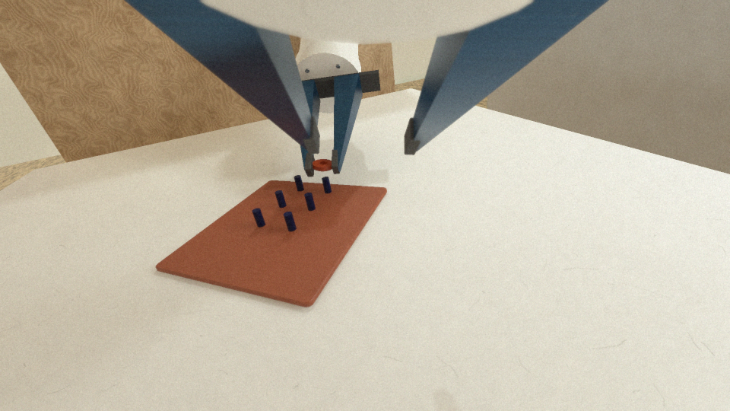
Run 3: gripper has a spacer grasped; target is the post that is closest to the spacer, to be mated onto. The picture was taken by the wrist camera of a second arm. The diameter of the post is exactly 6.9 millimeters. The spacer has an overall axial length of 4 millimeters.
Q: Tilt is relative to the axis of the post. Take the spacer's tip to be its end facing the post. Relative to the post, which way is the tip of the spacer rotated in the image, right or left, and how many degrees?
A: Left, 9 degrees
